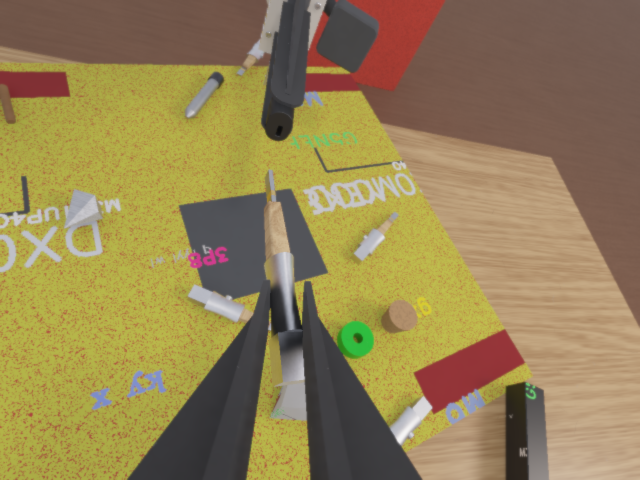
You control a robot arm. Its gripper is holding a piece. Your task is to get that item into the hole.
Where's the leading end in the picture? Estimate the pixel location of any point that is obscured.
[268, 174]
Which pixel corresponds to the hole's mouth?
[279, 131]
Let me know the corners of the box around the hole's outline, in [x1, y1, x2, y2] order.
[275, 126, 282, 136]
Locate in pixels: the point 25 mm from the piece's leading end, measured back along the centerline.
[274, 226]
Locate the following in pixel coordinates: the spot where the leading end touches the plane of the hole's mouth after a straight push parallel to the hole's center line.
[278, 94]
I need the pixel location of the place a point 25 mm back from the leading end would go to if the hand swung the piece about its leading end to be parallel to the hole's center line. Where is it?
[263, 218]
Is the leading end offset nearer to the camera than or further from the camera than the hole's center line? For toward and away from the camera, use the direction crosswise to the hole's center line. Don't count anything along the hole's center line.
nearer
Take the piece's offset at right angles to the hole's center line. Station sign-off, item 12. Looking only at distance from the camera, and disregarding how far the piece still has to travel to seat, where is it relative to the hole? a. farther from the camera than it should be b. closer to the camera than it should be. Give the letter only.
b
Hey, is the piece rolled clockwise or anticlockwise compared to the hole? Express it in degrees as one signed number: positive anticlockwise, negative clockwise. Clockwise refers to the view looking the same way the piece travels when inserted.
-1
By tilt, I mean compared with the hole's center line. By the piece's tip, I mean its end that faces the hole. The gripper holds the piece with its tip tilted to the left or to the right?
The tip is tilted to the left.
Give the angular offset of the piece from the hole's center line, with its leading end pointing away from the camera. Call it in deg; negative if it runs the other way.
-11
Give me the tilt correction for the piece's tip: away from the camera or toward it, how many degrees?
Away from the camera, 11°
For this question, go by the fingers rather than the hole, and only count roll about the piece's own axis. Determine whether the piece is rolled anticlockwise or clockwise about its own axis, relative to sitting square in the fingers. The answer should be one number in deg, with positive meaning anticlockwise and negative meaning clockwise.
-18
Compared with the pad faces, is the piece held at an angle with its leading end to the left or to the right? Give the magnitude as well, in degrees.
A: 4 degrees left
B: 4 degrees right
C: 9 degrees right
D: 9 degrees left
D
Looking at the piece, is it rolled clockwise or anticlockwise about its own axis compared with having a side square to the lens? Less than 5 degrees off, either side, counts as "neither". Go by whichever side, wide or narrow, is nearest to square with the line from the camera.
clockwise
